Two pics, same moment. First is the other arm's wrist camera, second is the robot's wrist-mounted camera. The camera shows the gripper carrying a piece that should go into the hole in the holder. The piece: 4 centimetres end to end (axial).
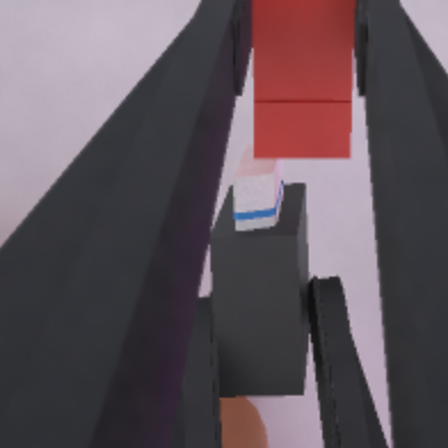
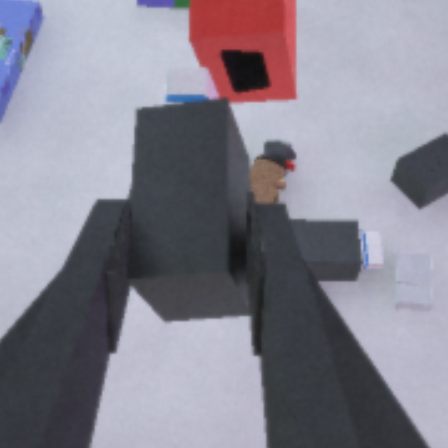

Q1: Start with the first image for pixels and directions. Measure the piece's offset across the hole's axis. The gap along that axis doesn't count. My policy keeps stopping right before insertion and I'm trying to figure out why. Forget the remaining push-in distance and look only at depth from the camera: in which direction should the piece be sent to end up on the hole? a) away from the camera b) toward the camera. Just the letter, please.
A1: a

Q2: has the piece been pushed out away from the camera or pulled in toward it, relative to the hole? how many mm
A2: pulled in toward the camera, 3.7 mm

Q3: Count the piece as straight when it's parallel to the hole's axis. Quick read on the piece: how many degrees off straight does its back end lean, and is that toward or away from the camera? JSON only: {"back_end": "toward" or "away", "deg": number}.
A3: {"back_end": "toward", "deg": 9.0}

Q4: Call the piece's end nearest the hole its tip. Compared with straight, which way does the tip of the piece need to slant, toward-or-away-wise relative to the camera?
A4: Toward the camera

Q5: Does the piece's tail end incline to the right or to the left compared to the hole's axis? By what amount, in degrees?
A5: Right, 2.3°

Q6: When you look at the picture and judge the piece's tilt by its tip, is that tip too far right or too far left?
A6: The tip is too far left.

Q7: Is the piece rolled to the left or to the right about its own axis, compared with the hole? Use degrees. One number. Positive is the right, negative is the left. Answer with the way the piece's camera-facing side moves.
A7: -2.3

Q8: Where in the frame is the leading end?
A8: (258, 159)

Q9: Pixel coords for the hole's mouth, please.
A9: (304, 121)

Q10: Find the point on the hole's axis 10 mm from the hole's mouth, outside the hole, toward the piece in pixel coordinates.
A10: (304, 166)

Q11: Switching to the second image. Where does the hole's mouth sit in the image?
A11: (246, 71)

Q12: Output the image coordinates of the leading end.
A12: (197, 91)

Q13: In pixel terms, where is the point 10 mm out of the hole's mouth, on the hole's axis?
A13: (246, 119)

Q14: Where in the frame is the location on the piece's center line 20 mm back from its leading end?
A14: (195, 186)

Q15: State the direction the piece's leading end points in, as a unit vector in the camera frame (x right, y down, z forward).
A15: [-0.01, -0.88, 0.47]

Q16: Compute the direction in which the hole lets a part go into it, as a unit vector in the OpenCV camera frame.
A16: [0.01, -0.95, 0.32]

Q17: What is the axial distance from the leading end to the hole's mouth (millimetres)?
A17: 5.7 mm

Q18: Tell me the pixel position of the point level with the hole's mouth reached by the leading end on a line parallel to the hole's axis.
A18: (198, 63)

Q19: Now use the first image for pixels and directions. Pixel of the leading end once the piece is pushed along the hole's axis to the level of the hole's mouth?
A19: (258, 132)
